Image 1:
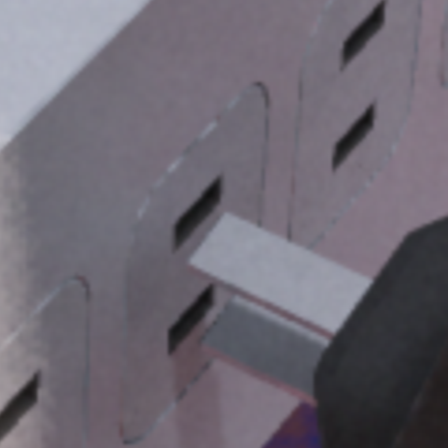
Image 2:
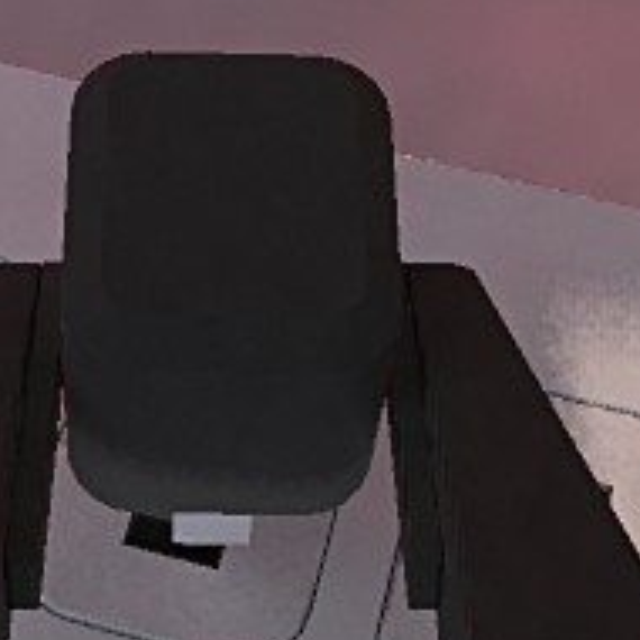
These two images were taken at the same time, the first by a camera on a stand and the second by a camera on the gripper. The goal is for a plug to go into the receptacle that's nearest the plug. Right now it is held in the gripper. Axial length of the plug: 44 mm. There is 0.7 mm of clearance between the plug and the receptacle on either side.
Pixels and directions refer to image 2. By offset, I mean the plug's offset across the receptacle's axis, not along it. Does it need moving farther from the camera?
Yes.
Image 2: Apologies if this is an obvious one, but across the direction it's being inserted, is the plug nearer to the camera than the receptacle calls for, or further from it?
nearer
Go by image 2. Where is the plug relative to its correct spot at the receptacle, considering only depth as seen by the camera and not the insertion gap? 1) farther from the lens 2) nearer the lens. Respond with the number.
2
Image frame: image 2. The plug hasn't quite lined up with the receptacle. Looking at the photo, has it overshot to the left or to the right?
It has overshot to the right.
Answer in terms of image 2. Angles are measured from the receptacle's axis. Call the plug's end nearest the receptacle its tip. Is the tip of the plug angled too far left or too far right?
Too far left
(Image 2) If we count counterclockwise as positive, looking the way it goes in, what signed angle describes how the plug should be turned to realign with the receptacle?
-15°
